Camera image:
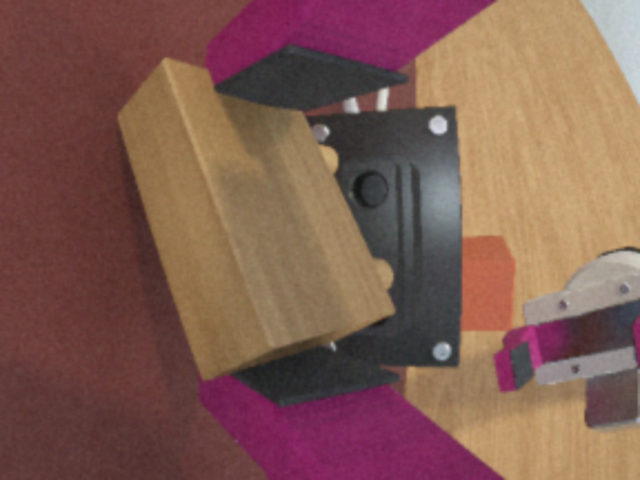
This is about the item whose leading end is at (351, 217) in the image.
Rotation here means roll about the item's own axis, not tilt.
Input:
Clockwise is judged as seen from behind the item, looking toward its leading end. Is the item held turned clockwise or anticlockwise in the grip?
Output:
anticlockwise
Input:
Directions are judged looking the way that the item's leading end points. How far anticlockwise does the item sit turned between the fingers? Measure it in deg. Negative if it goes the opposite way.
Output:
30
